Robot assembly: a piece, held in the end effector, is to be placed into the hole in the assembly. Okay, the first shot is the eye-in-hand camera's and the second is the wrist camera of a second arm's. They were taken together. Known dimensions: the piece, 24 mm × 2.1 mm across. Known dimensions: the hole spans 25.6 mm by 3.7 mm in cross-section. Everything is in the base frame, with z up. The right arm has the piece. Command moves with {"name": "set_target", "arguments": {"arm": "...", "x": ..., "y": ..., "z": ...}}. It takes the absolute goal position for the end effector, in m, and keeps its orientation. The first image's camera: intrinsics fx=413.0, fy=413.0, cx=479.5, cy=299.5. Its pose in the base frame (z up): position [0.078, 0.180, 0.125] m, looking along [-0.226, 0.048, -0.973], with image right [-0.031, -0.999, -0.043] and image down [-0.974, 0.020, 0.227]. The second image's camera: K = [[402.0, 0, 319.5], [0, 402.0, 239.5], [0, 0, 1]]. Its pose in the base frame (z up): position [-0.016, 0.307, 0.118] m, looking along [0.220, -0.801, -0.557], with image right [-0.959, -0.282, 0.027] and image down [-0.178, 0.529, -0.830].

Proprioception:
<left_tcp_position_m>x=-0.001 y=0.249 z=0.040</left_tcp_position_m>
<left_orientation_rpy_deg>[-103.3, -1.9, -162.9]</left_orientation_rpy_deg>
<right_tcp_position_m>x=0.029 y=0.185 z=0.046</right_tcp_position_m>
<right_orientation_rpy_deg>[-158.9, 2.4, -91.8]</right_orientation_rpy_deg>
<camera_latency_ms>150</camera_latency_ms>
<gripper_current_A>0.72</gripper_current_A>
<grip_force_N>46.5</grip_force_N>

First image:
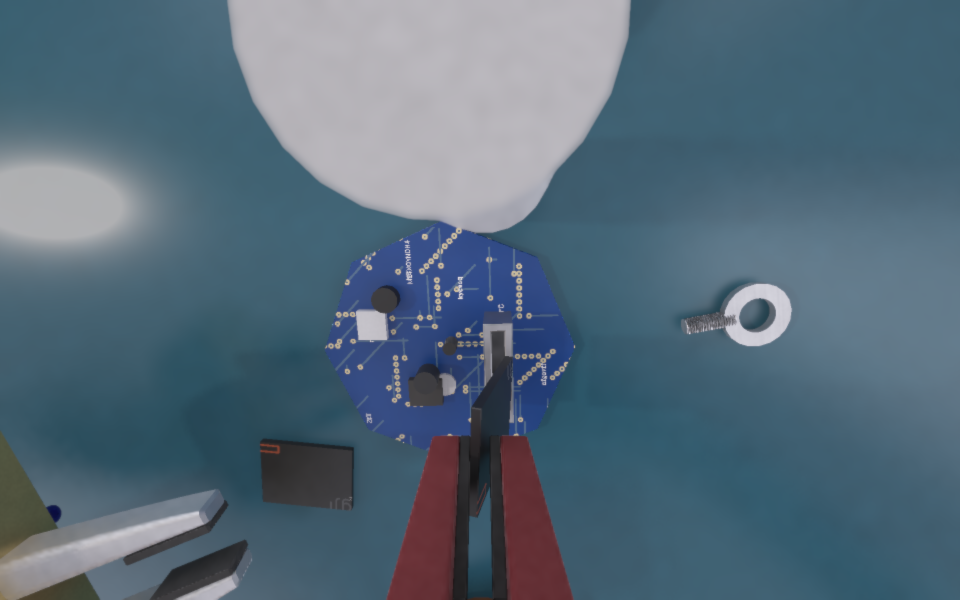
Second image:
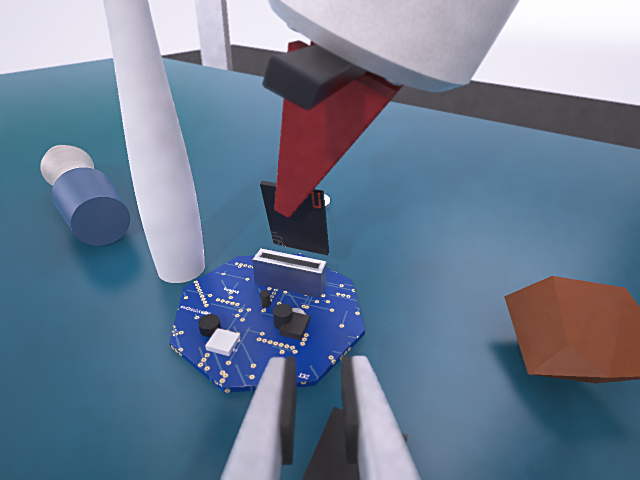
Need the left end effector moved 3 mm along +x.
{"name": "set_target", "arguments": {"arm": "left", "x": 0.002, "y": 0.249, "z": 0.040}}
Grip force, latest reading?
46.5 N
